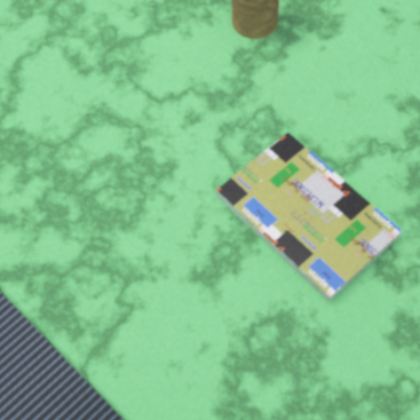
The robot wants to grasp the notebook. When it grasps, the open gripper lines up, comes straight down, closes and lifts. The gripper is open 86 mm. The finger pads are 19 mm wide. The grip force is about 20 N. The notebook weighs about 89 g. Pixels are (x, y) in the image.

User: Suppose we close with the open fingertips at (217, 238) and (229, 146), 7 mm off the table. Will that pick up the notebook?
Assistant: No.
